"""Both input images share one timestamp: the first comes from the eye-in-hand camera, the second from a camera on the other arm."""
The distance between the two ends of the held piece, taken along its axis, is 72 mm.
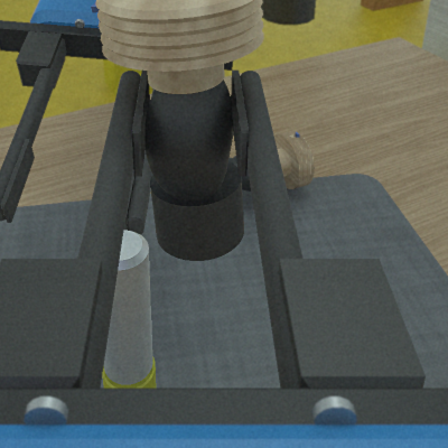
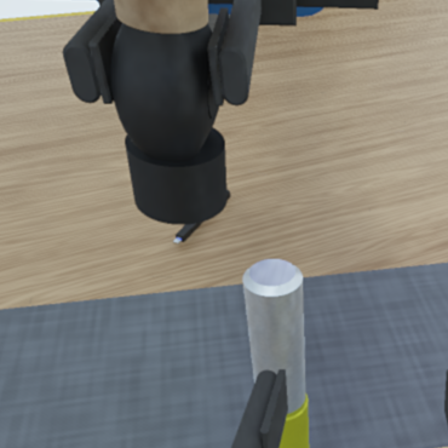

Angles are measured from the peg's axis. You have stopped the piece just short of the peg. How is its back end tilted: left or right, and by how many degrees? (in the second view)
Right, 4°
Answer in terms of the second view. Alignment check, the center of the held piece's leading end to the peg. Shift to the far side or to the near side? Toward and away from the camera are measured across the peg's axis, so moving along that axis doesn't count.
Near side
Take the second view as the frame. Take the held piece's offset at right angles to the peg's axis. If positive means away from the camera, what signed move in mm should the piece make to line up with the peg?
-16.0 mm
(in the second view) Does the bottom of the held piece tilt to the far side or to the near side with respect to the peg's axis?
Far side
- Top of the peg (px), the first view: (121, 244)
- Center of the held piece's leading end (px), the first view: (200, 231)
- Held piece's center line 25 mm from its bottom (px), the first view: (193, 155)
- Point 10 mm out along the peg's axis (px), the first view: (119, 219)
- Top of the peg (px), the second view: (272, 272)
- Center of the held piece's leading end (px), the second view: (181, 198)
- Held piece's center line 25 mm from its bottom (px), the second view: (173, 114)
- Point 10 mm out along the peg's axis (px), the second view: (270, 243)
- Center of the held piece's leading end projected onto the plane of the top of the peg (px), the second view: (190, 248)
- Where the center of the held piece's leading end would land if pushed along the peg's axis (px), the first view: (199, 275)
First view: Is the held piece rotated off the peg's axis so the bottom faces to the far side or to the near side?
Near side
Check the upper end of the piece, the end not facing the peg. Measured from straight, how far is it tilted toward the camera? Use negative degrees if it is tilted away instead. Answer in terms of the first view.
-4°
